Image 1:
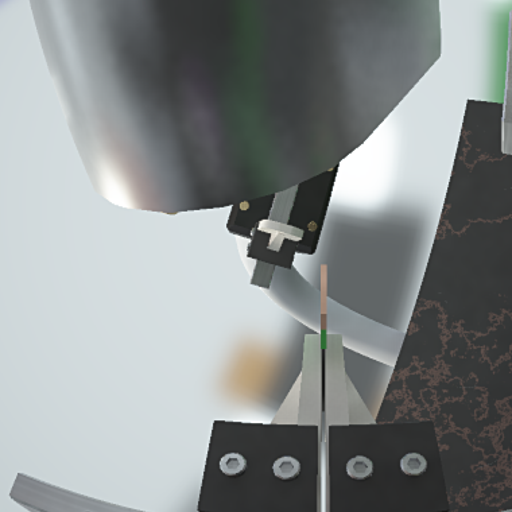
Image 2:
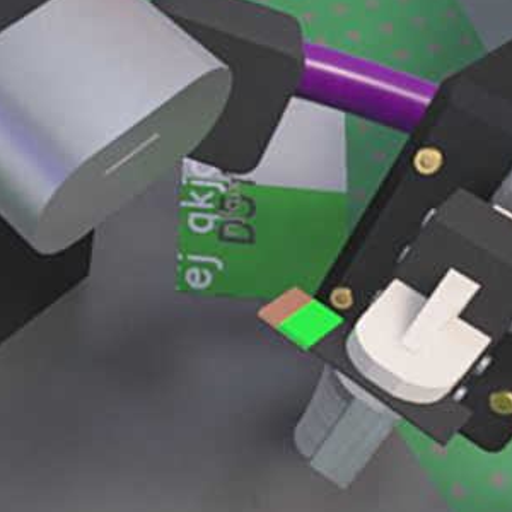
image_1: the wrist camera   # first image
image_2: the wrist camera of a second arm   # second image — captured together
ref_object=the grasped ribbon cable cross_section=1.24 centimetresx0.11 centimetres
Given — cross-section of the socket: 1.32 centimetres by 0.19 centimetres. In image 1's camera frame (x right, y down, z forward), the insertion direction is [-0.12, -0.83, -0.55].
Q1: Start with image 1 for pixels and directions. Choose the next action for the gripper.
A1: Swing the grasped ribbon cable's back end 7° right, pivoting on its tip. Roll it 27° counterclockwise, as seen from its back end. Move the grasped ribbon cable 1.7 mm left and 2.2 mm to the near side. Then push it straight in.

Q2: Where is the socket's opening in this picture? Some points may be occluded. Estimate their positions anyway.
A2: (273, 78)

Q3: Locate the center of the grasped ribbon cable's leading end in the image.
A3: (323, 288)

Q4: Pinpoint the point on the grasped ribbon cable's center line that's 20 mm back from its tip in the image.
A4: (323, 353)

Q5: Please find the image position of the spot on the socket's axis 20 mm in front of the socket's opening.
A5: (298, 212)

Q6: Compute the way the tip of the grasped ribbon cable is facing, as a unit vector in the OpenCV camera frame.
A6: [0.00, -0.84, -0.54]

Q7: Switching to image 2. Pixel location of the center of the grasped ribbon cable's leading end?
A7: (276, 300)

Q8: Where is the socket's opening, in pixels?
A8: (133, 150)

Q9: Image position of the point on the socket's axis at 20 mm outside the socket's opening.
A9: (211, 221)

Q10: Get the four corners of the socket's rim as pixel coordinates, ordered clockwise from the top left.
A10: (107, 167), (159, 128), (158, 134), (106, 173)

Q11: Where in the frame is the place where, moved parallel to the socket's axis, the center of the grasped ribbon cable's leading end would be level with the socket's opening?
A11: (121, 159)

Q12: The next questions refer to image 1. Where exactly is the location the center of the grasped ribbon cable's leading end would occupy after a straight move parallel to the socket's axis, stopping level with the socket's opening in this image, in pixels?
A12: (286, 71)
